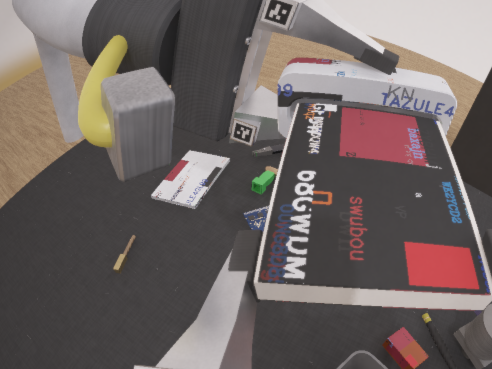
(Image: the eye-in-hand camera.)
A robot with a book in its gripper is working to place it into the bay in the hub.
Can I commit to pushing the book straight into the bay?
Yes. It's lined up and straight, so slide it straight in.

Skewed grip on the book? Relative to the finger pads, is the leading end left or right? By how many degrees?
0°

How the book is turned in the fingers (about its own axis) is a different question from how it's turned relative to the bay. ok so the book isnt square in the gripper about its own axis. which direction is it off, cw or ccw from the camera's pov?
cw

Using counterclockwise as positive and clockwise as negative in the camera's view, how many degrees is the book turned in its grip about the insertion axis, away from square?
-7°

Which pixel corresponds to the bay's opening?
(366, 119)

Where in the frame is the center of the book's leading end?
(367, 118)

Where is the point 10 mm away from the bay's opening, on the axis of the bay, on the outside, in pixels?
(366, 127)

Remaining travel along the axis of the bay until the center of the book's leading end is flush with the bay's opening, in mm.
0.2 mm

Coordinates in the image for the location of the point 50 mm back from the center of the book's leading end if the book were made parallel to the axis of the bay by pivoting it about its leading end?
(371, 170)

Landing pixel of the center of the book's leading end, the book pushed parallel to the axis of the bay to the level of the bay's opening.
(367, 117)

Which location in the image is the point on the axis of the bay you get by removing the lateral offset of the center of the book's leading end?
(366, 119)

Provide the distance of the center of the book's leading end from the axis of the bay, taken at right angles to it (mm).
1.2 mm
